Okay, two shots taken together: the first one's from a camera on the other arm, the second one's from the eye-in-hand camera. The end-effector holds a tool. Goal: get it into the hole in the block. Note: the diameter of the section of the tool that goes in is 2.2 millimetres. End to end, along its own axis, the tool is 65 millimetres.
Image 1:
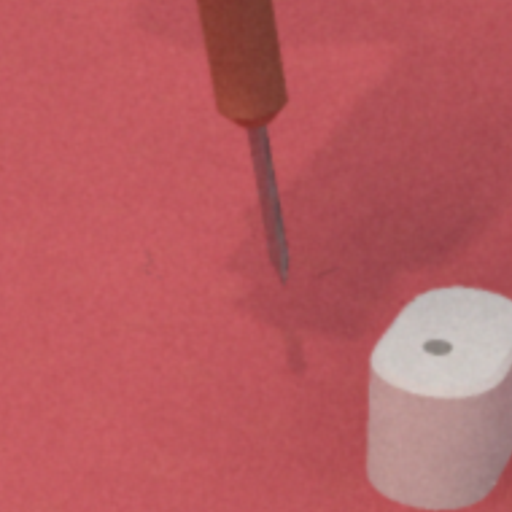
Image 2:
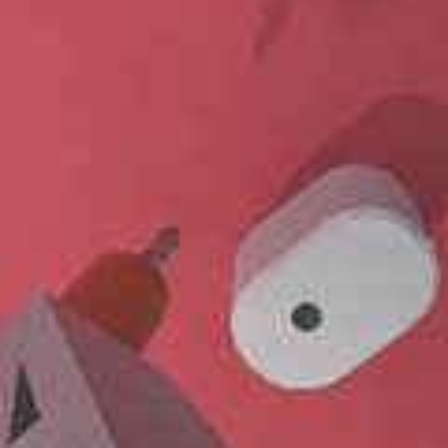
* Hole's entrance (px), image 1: (437, 347)
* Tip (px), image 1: (284, 284)
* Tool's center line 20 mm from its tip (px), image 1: (255, 121)
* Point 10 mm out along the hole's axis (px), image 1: (442, 270)
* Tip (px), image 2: (176, 228)
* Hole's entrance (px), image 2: (307, 317)
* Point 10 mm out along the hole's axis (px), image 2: (310, 358)
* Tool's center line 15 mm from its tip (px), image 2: (143, 271)
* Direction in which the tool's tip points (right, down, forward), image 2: [0.33, -0.40, 0.85]
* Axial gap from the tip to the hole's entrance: 5.2 mm
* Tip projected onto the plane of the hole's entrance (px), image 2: (180, 211)
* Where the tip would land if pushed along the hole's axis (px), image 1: (284, 324)
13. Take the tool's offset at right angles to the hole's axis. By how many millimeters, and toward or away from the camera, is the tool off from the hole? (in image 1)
4.0 mm away from the camera.
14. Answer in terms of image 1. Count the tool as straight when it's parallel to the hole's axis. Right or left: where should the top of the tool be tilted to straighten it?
right
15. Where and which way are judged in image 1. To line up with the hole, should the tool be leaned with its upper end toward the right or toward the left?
Its upper end should be leaned toward the right.
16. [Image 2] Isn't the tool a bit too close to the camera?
Yes
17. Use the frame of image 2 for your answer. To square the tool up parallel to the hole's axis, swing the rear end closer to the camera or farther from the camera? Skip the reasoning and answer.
Farther
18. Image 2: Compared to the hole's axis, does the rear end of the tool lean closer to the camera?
Yes
